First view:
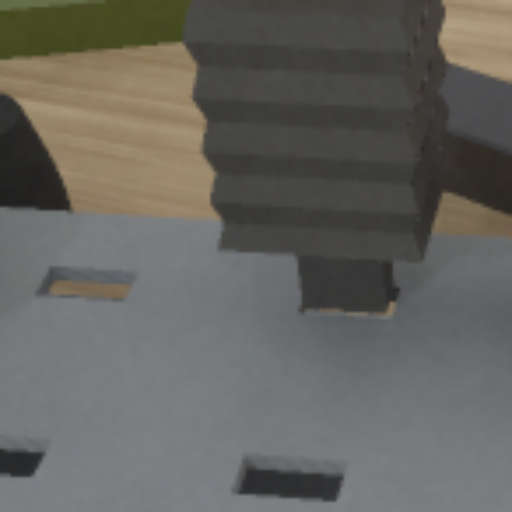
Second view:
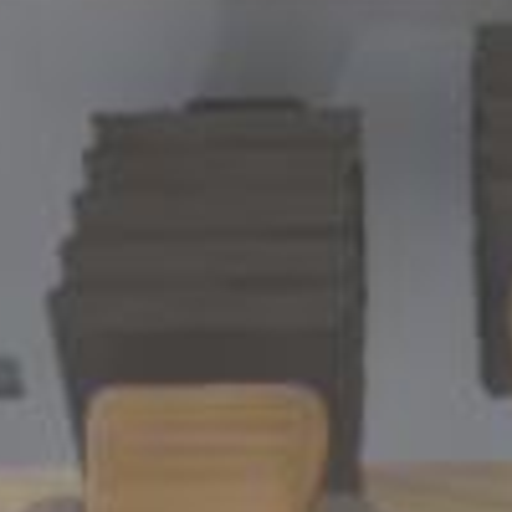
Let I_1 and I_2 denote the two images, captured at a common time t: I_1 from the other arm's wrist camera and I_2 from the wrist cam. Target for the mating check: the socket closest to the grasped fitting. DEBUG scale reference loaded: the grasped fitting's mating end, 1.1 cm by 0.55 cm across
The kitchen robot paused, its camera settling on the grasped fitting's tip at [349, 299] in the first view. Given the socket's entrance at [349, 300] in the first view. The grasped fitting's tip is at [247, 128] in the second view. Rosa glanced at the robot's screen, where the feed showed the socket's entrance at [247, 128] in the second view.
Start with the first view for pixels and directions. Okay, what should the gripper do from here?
It's lined up and straight, so slide it straight in.
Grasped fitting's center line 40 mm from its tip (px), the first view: [319, 5]
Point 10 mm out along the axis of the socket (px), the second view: [240, 184]
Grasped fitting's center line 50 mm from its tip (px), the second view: [202, 477]
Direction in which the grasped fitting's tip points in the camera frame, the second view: [0.00, -0.66, 0.75]
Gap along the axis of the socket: 0.2 mm
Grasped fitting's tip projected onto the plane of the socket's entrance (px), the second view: [247, 128]
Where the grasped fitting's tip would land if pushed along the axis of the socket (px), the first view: [349, 300]
